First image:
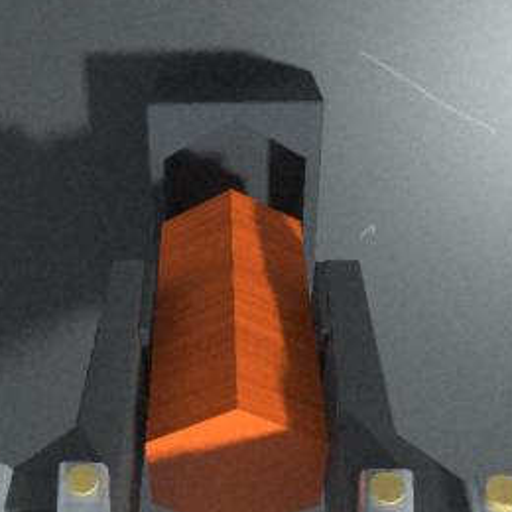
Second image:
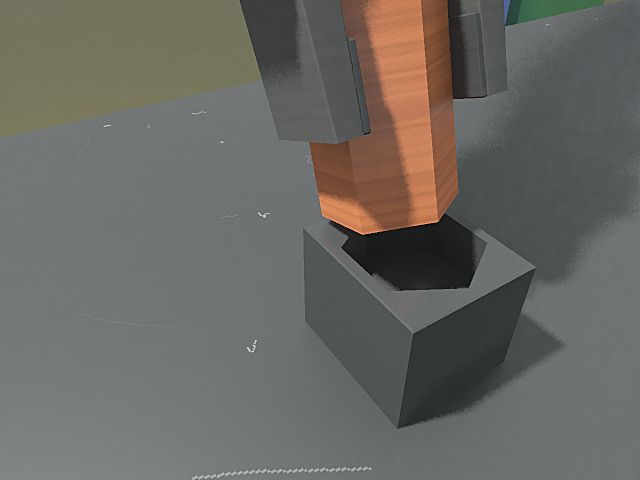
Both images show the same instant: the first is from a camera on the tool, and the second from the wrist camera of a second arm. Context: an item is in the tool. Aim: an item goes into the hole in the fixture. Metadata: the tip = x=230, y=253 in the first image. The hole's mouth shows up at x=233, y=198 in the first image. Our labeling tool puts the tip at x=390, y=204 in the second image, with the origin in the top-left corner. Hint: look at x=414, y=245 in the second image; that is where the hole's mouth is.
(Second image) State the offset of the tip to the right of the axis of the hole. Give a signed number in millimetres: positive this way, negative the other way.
-6.7
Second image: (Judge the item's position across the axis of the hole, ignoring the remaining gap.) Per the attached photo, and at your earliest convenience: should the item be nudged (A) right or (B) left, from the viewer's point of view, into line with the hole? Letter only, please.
A
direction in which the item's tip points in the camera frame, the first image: [0.05, -0.69, 0.72]
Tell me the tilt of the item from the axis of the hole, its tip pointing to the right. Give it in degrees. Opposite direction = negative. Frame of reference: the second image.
12
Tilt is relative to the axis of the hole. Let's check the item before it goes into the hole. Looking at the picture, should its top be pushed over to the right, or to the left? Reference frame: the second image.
Right
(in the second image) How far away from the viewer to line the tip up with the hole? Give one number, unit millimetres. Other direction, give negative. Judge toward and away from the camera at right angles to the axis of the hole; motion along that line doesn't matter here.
-7.8
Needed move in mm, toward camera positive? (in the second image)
7.8 mm
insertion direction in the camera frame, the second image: [-0.01, 0.78, 0.63]
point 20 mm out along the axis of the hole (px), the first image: x=233, y=232
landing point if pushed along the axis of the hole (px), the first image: x=230, y=244
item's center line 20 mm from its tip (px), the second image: x=379, y=119
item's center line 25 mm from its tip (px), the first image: x=232, y=336
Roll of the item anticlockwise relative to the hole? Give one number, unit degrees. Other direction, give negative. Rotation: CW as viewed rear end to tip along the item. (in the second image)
0
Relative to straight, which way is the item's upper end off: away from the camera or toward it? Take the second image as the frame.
Its upper end is off away from the camera.
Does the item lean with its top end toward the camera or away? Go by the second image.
away
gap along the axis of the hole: 5.2 mm
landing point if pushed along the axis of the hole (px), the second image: x=388, y=222
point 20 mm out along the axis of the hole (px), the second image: x=425, y=168
